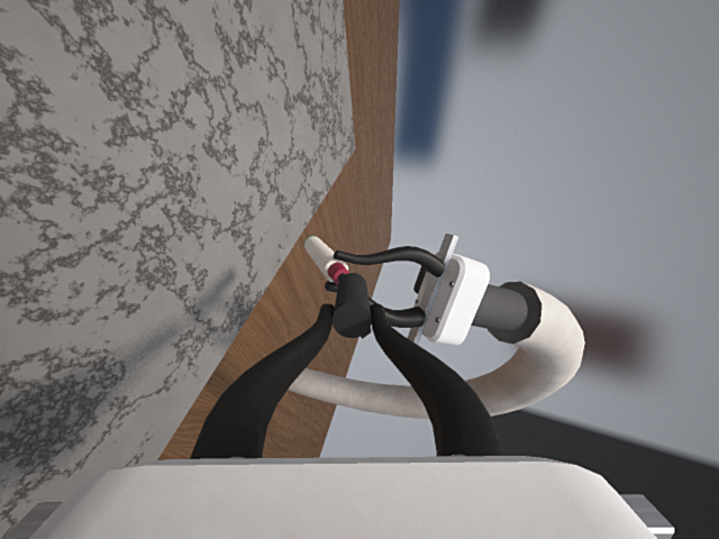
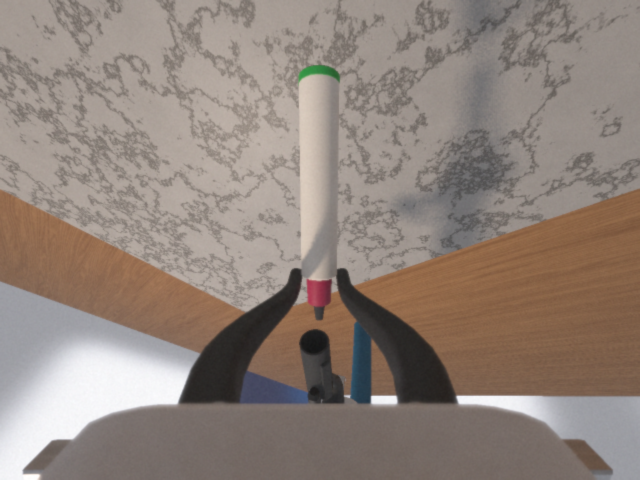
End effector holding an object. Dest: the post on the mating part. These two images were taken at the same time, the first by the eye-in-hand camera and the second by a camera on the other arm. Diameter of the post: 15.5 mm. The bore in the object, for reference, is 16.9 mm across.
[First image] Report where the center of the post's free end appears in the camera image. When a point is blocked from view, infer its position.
(347, 282)
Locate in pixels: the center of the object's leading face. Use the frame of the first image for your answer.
(352, 286)
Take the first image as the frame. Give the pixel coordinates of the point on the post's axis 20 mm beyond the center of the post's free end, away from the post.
(356, 292)
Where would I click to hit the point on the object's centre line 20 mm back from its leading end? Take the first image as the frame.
(352, 297)
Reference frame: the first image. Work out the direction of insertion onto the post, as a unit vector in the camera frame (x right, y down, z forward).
[-0.35, -0.30, 0.89]
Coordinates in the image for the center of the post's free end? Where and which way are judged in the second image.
(319, 318)
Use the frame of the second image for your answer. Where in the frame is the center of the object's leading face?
(314, 341)
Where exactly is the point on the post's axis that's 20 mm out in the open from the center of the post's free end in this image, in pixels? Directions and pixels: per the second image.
(319, 348)
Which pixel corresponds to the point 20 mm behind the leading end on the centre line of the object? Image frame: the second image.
(316, 360)
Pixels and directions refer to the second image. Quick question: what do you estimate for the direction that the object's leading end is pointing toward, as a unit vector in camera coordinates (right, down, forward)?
[-0.07, -0.88, -0.48]
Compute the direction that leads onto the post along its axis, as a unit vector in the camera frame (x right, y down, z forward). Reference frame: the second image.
[0.00, -0.99, -0.16]
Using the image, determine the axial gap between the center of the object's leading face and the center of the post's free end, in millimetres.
16.9
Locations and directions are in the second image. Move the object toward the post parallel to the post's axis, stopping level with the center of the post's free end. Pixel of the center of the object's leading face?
(314, 316)
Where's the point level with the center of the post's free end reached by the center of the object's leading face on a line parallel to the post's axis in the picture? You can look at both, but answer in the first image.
(344, 278)
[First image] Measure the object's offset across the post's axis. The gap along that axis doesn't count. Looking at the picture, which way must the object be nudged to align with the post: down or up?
Down
